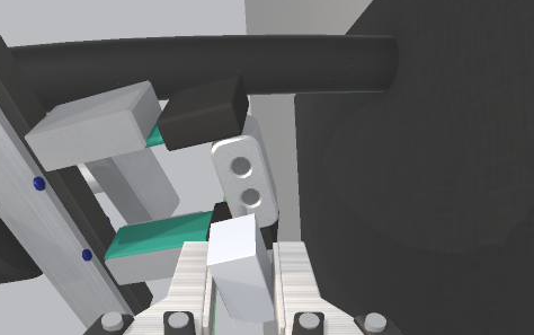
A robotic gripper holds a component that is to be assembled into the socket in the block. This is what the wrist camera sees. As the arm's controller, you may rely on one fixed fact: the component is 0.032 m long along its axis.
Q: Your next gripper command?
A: Move the component 0.78 cm toward the camera. Then push it straight in.

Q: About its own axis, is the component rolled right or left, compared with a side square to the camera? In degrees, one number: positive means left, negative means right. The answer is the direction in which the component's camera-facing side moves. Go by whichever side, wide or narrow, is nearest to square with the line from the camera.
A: +16

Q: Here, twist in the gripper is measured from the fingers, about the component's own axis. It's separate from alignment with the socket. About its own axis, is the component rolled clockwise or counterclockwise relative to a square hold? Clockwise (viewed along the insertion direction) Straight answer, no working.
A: Counterclockwise

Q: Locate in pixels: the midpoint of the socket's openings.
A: (245, 183)

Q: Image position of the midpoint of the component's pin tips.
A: (244, 226)

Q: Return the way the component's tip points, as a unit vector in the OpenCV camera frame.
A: [0.00, -0.66, 0.75]

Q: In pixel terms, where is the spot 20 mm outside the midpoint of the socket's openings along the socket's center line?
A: (245, 216)

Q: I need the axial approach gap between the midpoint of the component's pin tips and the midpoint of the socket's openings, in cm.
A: 1.38 cm

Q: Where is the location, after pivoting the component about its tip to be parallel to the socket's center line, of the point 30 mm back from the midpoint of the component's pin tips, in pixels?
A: (244, 289)

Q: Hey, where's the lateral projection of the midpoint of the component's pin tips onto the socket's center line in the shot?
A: (245, 205)

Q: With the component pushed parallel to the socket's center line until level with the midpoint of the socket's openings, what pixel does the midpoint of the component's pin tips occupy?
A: (244, 203)
